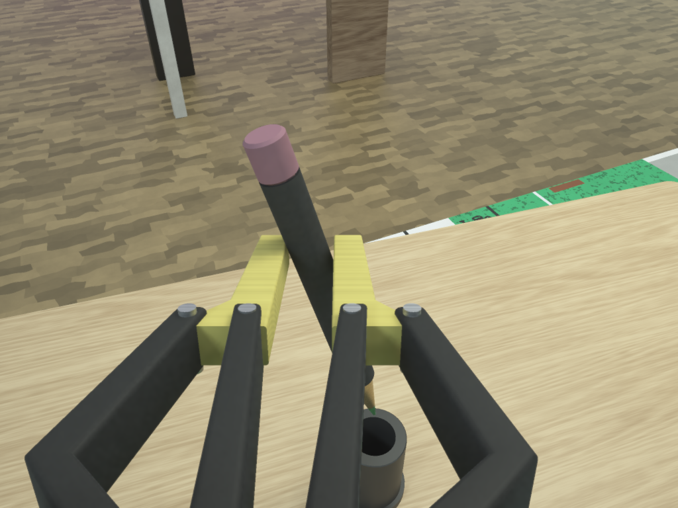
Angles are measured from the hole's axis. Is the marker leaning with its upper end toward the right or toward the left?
Its upper end is leaning toward the left.

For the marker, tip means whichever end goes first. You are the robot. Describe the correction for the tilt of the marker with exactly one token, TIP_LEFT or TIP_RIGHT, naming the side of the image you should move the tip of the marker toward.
TIP_LEFT

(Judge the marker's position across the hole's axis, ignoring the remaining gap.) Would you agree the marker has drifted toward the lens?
No

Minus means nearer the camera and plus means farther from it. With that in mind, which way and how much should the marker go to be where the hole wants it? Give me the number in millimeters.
-5.6 mm

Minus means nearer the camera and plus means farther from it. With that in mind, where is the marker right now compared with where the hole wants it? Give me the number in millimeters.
+5.6 mm
